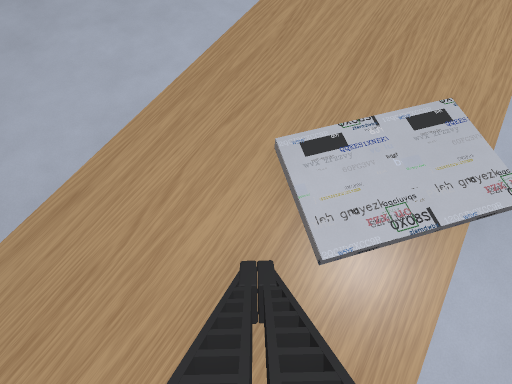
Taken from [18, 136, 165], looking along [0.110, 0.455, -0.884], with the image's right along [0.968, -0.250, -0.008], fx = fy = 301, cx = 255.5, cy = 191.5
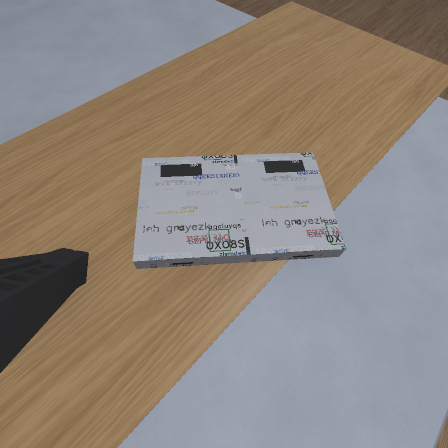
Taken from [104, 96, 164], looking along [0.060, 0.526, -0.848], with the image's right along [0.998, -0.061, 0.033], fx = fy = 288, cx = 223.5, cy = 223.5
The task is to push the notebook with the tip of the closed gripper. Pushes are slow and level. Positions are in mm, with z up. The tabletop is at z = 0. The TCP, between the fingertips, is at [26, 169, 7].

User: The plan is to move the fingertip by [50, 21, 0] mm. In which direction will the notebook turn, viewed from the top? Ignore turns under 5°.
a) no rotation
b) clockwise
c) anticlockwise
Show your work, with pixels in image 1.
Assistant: The push goes from [257, 277] to [334, 218].
In image 1, it goes mostly right.
The center of mass is at [392, 172].
The push's line passes through the center of mass.
Pushing right, through the center of mass, slides it with almost no turn.
Answer: a
